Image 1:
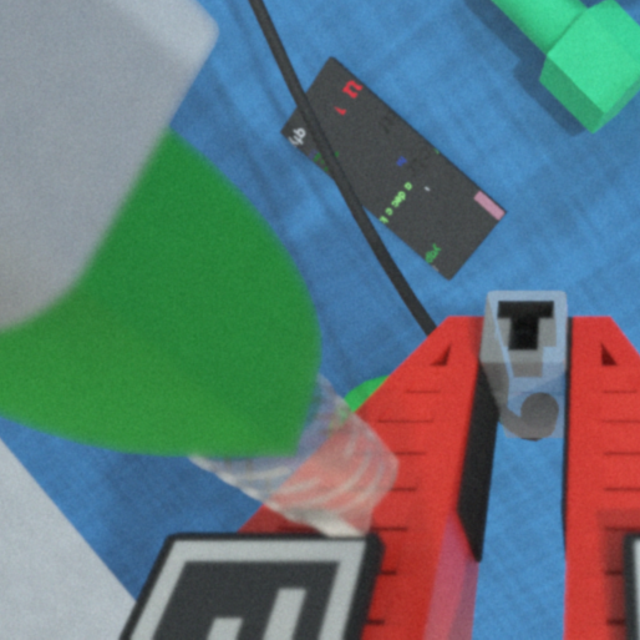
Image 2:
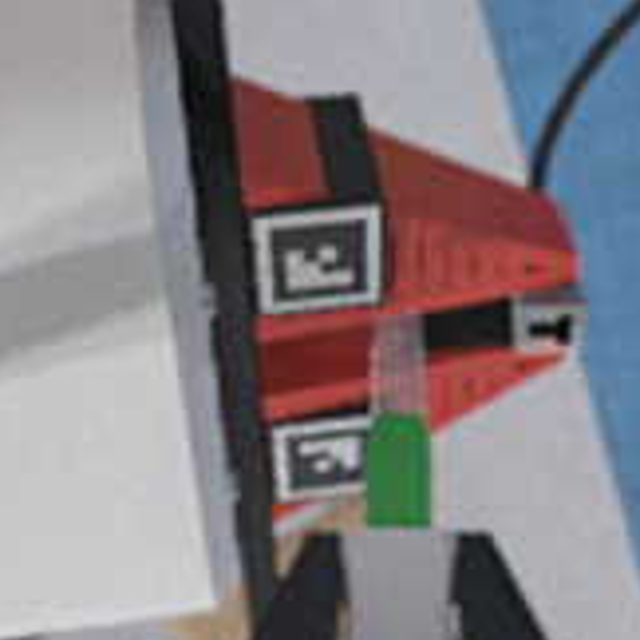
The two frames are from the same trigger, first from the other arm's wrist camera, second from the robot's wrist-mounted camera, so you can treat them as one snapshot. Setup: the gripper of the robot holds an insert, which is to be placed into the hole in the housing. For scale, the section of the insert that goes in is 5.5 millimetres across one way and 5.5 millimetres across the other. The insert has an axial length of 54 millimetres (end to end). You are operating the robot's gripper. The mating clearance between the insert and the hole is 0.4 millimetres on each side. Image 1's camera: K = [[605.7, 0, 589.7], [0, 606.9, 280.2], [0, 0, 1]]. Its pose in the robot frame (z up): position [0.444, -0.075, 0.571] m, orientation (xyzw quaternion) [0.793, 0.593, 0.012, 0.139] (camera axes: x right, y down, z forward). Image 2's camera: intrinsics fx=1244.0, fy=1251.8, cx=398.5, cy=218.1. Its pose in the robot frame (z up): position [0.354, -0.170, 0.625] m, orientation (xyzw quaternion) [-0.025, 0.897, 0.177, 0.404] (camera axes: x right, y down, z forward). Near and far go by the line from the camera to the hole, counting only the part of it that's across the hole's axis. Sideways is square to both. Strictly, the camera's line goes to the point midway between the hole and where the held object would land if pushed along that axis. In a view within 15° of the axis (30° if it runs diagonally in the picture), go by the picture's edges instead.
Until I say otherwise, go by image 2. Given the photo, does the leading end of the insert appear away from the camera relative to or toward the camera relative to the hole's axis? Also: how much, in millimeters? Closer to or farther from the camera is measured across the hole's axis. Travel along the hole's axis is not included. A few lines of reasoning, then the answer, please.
Image 2: tip at [397, 318], hole at [550, 330]
Image 1: tip at [362, 502], hole at [524, 325]
Let g be the gap along the axis, d the offset away from image 2's camera, and s the offset to the right in image 2
s ≈ -19.9 mm
In image 2 it looks -3.9 mm out along the axis: 0.69 g + 0.72 d + 0.06 s = -3.9
In image 1 it looks -14.7 mm across the axis (right is positive): 0.99 d + 0.12 s = -14.7
Solving: g = 9.1 mm, d = -12.4 mm
Final answer: Toward, 12.4 mm
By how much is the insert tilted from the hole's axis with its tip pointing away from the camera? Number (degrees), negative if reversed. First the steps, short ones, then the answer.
Tip at [397, 318]
30 mm back along its center line: [398, 510]
If it were straight, that would be at [397, 511]
The difference has a component of 0.3 px toward the camera
At about 6.05 px/mm, that's 0.3 / 6.05 = 0.0 mm
Its back end leans asin(0.0 / 30) = 0° that way
Final answer: 0
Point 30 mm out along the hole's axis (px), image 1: [484, 103]
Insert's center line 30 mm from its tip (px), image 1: [104, 285]
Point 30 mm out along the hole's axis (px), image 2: [574, 507]
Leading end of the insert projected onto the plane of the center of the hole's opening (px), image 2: [397, 271]
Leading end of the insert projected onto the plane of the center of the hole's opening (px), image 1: [393, 528]
